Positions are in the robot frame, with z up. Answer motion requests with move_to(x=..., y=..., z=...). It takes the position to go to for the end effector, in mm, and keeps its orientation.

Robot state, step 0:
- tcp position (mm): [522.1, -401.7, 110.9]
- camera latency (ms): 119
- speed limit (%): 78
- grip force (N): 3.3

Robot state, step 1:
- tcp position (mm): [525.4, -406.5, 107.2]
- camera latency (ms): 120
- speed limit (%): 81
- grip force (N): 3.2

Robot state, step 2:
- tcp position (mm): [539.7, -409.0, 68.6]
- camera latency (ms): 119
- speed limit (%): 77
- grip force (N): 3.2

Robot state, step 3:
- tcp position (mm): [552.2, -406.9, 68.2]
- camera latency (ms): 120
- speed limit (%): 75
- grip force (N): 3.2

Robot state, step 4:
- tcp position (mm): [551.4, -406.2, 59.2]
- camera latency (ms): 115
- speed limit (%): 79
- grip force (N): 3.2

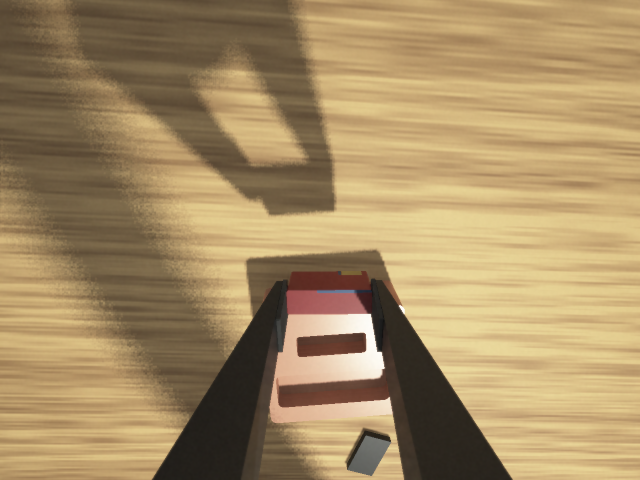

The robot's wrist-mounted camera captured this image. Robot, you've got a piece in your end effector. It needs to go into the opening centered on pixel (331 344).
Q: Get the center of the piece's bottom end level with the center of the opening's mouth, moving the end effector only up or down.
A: move_to(x=551.4, y=-406.2, z=47.6)
